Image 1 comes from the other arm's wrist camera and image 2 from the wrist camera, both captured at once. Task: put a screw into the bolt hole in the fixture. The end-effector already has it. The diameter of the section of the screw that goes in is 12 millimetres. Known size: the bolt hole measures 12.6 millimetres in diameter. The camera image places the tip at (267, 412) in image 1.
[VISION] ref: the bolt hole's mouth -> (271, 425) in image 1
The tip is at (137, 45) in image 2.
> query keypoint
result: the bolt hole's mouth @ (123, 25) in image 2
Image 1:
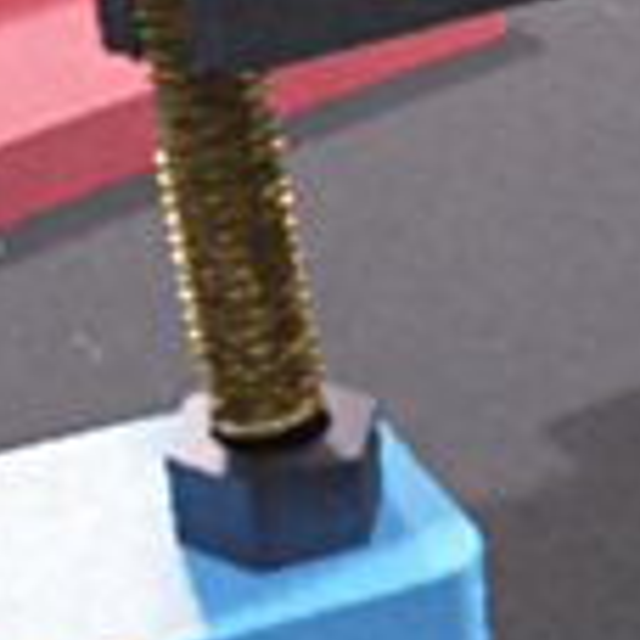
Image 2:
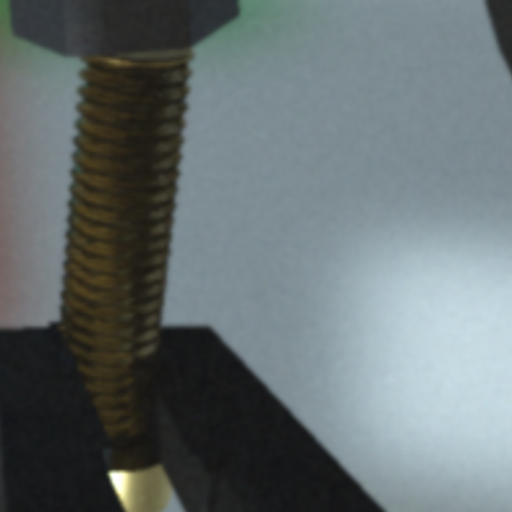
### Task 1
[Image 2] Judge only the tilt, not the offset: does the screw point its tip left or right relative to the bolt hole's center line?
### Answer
Right

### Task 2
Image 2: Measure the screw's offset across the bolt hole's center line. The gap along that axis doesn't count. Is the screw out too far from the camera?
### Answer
Yes
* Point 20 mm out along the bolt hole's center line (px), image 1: (252, 239)
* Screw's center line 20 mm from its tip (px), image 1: (231, 216)
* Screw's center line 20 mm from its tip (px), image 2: (120, 217)
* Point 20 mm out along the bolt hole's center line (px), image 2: (131, 201)
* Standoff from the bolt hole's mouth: 2.7 mm
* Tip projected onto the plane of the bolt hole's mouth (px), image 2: (136, 20)
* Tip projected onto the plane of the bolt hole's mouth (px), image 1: (269, 436)

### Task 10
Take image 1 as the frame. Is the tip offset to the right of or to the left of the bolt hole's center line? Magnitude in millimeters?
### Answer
0.2 mm left
